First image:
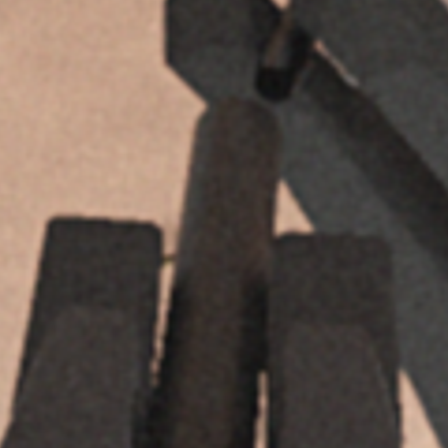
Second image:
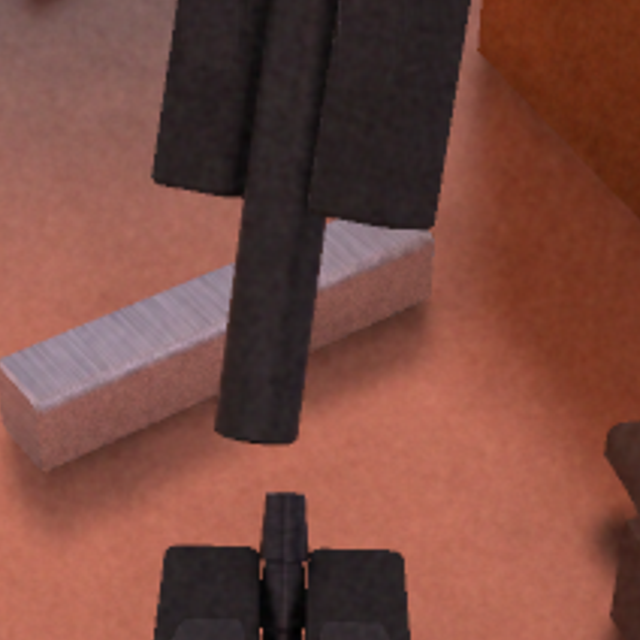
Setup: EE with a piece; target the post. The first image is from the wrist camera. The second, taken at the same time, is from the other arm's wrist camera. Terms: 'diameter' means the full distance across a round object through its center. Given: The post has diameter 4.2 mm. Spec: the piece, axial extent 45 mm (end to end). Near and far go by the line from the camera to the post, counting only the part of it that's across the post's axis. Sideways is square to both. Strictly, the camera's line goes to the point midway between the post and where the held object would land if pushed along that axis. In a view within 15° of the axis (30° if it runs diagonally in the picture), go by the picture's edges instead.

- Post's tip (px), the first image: (273, 84)
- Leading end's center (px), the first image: (238, 134)
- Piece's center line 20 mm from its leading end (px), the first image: (219, 293)
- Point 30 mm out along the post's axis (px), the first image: (182, 296)
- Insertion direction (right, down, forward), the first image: [0.23, -0.34, 0.91]
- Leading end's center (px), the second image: (255, 437)
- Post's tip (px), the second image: (285, 493)
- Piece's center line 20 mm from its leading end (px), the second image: (287, 194)
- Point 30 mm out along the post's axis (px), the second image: (293, 130)
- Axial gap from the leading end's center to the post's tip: 4.6 mm
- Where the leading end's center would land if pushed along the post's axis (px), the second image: (253, 494)
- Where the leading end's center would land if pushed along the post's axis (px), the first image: (250, 105)
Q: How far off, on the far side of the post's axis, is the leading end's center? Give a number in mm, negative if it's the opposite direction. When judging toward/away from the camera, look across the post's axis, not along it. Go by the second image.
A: -1.0
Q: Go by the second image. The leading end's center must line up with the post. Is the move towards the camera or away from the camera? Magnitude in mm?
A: 1.0 mm away
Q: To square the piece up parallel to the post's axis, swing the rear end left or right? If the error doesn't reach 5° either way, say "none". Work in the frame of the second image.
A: Left
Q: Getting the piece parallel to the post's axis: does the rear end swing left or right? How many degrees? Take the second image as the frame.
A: 6° left
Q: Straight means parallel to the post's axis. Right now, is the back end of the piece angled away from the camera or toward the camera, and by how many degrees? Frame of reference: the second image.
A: Toward the camera, 7 degrees
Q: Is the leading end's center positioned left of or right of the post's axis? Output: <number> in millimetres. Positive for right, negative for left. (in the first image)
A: -1.0
